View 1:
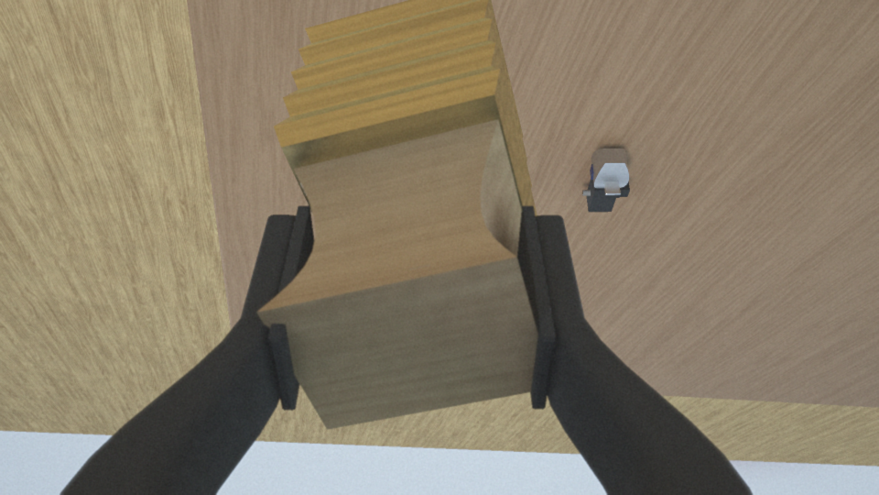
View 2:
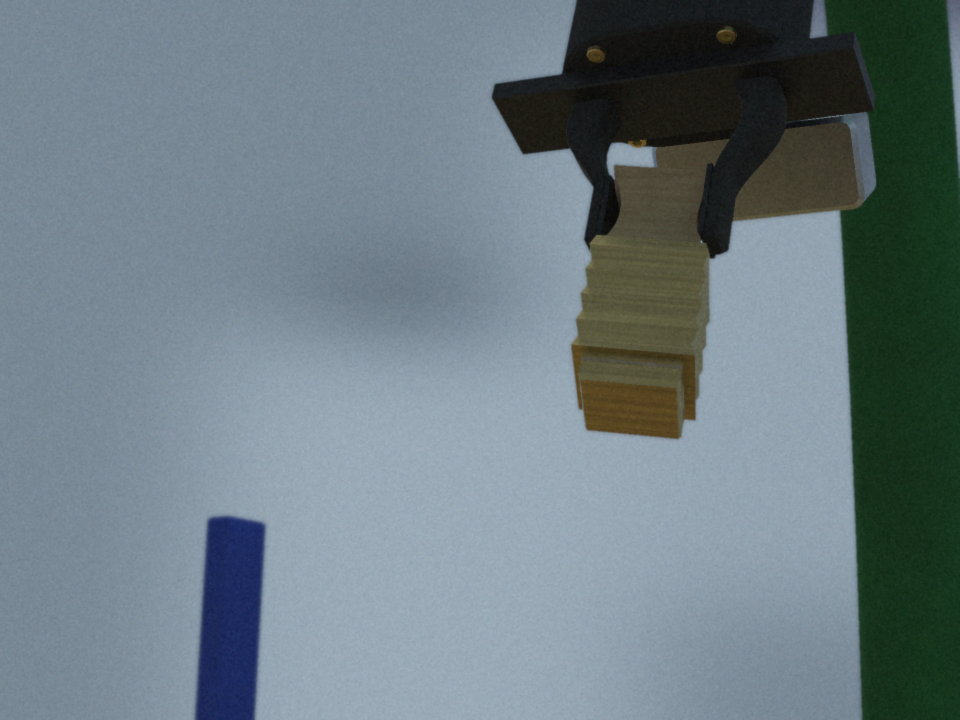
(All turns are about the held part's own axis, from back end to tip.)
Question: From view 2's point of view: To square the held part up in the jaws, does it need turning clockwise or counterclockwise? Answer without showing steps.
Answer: counterclockwise
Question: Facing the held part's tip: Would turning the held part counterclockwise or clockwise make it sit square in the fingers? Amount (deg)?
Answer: 16 deg counterclockwise
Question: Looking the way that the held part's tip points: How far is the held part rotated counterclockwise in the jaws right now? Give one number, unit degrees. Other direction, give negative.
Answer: +16
